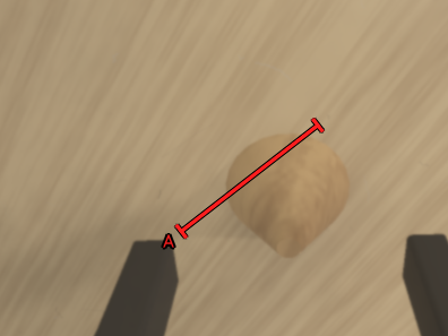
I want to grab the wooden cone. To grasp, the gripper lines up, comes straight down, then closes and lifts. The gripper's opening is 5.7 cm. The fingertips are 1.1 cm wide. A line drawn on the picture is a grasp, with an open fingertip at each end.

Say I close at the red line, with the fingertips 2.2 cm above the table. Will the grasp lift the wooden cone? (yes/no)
no
